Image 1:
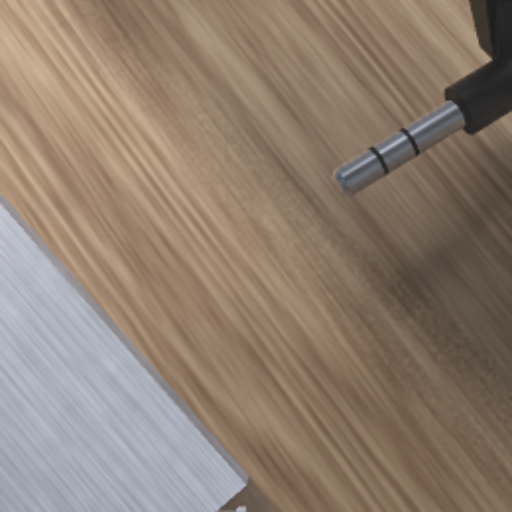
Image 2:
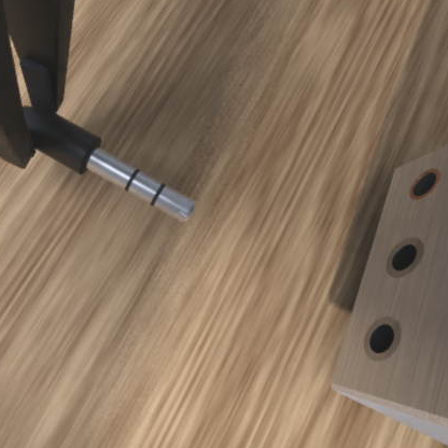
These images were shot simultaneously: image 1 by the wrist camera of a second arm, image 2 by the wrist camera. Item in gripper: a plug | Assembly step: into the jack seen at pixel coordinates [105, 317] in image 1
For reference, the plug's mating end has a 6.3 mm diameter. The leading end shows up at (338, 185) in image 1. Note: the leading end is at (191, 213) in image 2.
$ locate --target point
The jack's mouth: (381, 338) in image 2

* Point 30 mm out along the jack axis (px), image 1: (229, 219)
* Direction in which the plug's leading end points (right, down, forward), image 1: [-0.80, 0.54, -0.26]
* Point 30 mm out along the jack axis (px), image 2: (258, 281)
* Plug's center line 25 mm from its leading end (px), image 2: (106, 165)
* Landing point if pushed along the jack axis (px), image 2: (390, 303)
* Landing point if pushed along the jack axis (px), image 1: (134, 349)
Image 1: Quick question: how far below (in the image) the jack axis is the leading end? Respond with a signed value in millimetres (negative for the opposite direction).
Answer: +8
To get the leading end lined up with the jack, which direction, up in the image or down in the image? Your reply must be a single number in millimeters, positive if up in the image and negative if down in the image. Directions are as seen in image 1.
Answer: +8
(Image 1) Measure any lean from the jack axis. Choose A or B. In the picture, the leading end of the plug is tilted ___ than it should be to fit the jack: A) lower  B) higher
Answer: B
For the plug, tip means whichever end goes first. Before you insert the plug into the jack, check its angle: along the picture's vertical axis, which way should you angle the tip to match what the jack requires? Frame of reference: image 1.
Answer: Down
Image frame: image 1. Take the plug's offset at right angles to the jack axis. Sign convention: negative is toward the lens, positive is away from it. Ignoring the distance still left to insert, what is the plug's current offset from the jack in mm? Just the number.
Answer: -3
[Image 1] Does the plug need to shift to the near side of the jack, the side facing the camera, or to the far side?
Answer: far
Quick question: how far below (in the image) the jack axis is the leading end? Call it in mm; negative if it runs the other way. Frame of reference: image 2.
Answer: -8
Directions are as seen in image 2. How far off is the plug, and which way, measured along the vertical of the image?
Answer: 8 mm toward the top
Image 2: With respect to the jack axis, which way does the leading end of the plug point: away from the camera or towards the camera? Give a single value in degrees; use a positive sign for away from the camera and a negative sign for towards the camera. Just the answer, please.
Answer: -4
